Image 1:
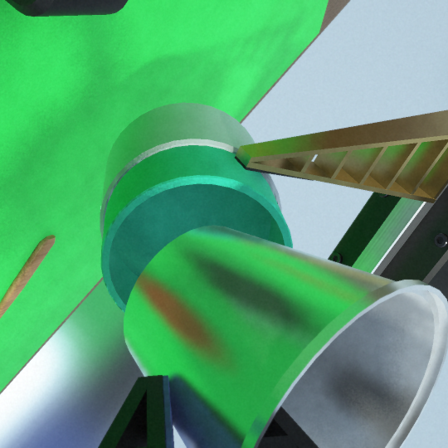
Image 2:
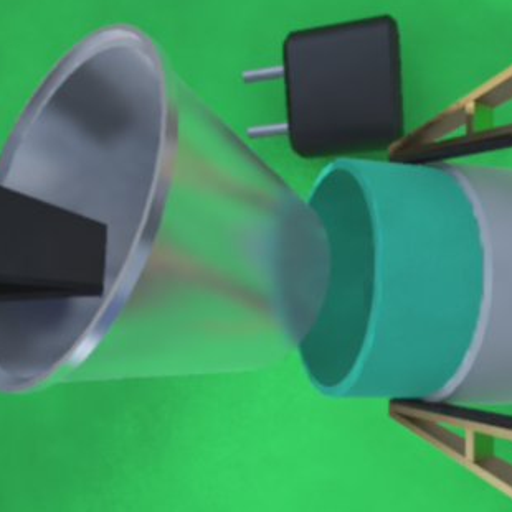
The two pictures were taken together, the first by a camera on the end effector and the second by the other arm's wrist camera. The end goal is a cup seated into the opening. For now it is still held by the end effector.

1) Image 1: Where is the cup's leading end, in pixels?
(191, 298)
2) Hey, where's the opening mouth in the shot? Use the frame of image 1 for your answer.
(197, 263)
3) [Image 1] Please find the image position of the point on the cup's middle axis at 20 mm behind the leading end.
(247, 343)
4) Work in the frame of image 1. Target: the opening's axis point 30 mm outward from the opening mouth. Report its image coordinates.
(209, 337)
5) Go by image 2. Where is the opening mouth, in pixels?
(327, 277)
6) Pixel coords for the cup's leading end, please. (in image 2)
(256, 279)
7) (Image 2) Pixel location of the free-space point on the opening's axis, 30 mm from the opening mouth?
(190, 270)
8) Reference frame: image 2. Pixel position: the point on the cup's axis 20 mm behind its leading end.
(185, 253)
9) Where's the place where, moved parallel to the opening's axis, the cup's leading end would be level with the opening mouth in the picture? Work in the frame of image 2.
(322, 283)
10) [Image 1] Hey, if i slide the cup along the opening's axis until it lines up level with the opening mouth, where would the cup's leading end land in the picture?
(186, 264)
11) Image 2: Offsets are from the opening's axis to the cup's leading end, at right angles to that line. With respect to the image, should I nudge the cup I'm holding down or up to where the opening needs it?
up
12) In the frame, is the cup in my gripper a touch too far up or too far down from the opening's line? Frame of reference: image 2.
down
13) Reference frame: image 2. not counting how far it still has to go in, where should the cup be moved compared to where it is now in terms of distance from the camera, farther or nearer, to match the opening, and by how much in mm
nearer, 2.5 mm
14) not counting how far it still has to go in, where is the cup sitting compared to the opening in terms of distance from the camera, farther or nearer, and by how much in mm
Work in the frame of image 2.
farther, 2.5 mm
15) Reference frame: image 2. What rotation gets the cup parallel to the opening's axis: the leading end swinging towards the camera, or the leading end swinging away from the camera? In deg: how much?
31 degrees towards
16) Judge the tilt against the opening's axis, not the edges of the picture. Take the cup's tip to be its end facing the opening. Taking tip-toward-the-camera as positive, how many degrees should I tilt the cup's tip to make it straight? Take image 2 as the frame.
31 degrees
